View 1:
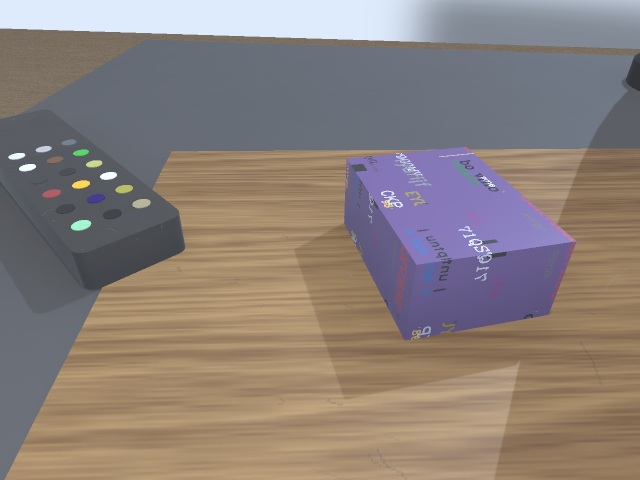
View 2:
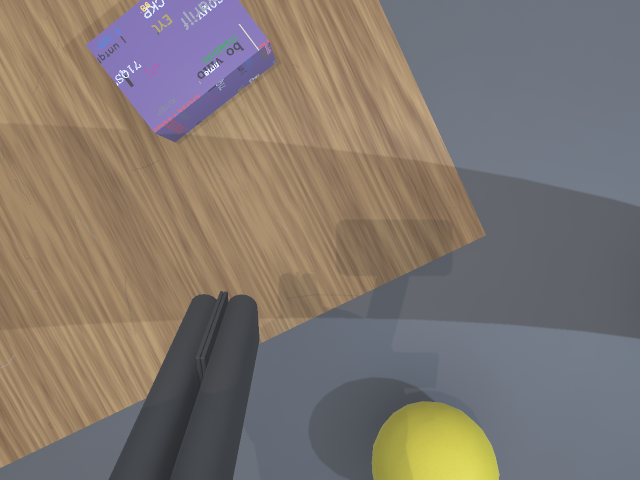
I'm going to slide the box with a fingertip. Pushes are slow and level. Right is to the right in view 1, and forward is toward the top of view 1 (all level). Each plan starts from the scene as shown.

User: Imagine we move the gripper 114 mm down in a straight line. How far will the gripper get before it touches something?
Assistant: All the way

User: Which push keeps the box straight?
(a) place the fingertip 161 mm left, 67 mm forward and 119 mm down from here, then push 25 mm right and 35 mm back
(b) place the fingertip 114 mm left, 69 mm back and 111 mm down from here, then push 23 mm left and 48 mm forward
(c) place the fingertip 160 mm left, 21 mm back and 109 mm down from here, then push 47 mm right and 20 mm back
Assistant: (a)

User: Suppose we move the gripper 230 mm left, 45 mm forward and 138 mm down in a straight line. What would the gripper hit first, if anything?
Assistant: The box

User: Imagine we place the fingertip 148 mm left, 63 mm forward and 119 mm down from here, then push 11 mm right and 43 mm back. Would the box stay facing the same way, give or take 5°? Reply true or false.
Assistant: false

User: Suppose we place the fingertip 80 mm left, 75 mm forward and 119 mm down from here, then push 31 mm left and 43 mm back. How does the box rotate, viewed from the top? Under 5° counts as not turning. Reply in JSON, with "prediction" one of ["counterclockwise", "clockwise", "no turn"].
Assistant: {"prediction": "counterclockwise"}

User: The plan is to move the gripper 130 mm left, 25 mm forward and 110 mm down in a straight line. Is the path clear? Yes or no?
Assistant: No
